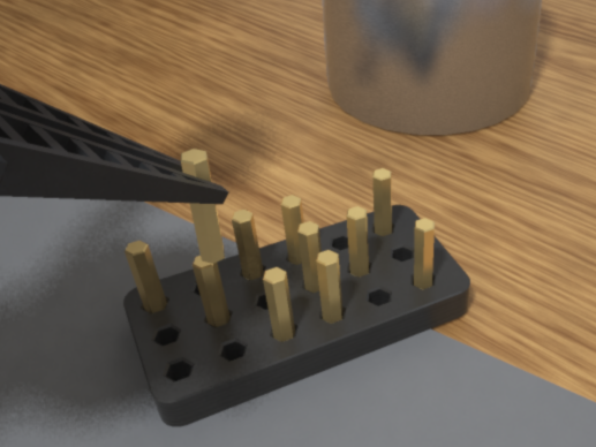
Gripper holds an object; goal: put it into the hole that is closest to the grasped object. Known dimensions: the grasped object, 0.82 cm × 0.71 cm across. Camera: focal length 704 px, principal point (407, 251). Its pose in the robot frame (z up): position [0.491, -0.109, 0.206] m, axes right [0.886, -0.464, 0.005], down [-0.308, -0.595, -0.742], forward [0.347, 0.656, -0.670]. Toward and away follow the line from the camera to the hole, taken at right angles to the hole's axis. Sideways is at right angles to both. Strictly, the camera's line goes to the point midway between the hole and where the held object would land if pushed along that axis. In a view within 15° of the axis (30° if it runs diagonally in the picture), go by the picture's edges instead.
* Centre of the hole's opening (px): (232, 349)
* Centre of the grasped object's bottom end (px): (213, 256)
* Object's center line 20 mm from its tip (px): (203, 206)
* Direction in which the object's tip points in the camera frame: [-0.03, 0.76, 0.65]
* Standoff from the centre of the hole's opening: 40.4 mm
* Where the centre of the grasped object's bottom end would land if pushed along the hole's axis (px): (233, 340)
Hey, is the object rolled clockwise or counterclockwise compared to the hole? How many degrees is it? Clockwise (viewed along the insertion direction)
16° counterclockwise
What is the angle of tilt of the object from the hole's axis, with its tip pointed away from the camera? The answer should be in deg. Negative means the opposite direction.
-1
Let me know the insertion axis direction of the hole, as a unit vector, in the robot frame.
[0.00, 0.00, -1.00]
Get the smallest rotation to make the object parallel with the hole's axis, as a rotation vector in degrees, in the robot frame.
[0, -2, 0]
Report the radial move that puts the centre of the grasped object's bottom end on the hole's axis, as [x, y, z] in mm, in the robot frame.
[-1.6, -4.0, 0.0]
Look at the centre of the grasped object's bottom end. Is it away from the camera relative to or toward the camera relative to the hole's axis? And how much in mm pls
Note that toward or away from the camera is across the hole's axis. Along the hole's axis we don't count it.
4.2 mm away
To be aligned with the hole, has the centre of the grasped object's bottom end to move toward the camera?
Yes
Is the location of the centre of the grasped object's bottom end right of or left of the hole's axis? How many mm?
1.1 mm right
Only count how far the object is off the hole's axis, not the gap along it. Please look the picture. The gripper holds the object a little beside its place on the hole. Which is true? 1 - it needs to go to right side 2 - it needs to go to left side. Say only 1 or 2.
2
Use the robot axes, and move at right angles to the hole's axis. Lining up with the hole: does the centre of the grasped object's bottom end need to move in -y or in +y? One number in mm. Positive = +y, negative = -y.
-4.0
